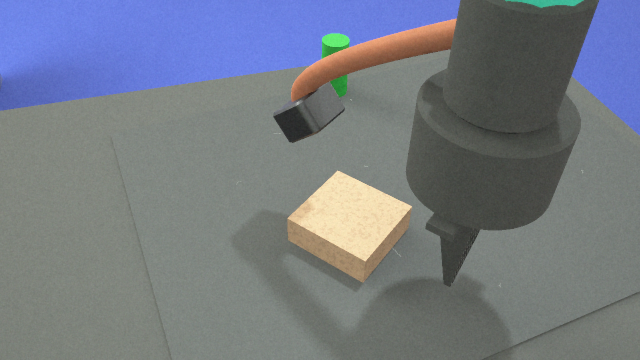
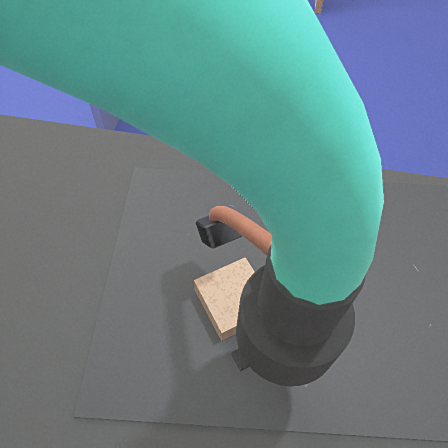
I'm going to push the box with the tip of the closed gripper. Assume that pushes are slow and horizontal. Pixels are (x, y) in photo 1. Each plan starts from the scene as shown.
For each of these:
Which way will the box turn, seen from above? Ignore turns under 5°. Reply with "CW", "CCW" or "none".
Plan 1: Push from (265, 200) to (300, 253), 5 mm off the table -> CCW
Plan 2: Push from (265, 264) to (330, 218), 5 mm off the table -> CW
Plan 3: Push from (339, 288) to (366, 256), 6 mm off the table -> CCW
